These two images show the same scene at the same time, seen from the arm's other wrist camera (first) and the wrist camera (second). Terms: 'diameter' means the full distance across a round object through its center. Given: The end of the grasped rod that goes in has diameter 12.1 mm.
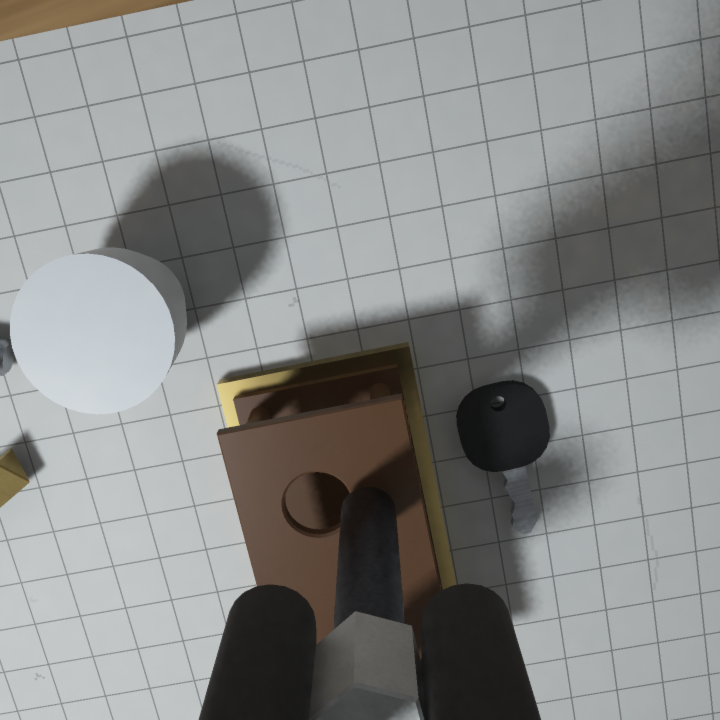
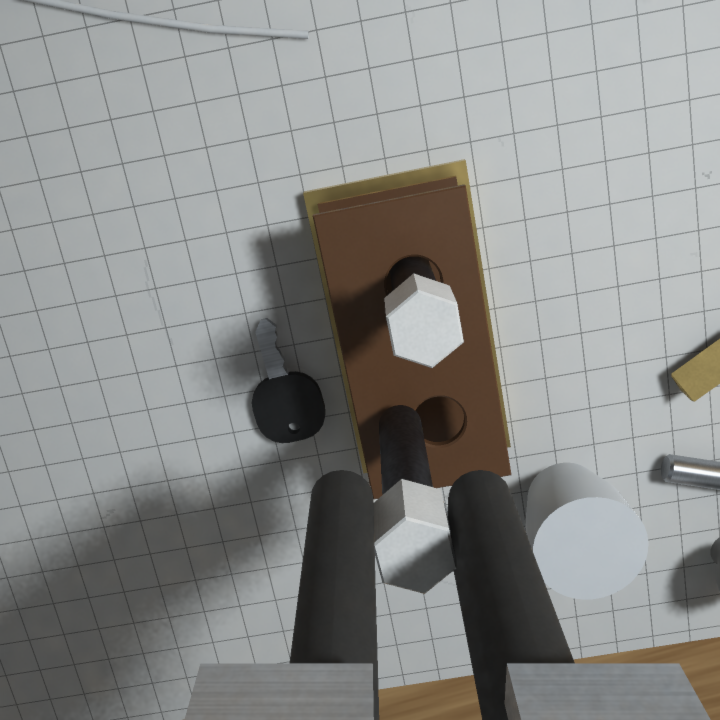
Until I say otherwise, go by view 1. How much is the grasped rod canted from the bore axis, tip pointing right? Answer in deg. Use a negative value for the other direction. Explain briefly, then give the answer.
Tip at [368, 512]
50 mm back along its center line: [369, 642]
If it were straight, that would be at [370, 642]
The difference has a component of 1.5 px left
At about 6.13 px/mm, that's 1.5 / 6.13 = 0.2 mm
Its tail end leans asin(0.2 / 50) = 0° that way
Answer: 0

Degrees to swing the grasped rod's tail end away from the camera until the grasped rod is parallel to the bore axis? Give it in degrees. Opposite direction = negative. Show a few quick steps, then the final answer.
Tip at [368, 512]
50 mm back along its center line: [369, 642]
If it were straight, that would be at [370, 642]
The difference has a component of 0.8 px away from the camera
At about 5.41 px/mm, that's 0.8 / 5.41 = 0.1 mm
Its tail end leans asin(0.1 / 50) = 0° that way
Answer: 0

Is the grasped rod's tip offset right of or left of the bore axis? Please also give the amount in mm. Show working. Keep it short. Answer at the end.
Tip at [368, 512], bore at [317, 504]
Gap along the axis ≈ 3.4 mm
Pushed straight in, it lands at [368, 505]
Its miss has a component of 50.5 px right
Scale that way ≈ 4.49 px/mm
Offset = 50.5 / 4.49 = 11.2 mm
Answer: Right, 11.2 mm

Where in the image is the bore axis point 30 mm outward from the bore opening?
[310, 570]

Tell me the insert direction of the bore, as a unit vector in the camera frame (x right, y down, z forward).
[0.00, -0.26, 0.97]

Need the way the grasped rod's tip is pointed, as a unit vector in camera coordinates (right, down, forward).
[0.00, -0.26, 0.96]

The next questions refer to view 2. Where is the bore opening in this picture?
[438, 421]

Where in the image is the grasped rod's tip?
[400, 425]

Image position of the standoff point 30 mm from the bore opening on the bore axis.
[448, 464]

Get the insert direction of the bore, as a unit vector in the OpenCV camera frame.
[0.00, -0.30, 0.95]

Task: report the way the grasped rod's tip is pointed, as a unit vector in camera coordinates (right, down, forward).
[0.00, -0.30, 0.95]

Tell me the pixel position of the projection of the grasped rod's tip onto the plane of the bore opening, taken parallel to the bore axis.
[399, 420]
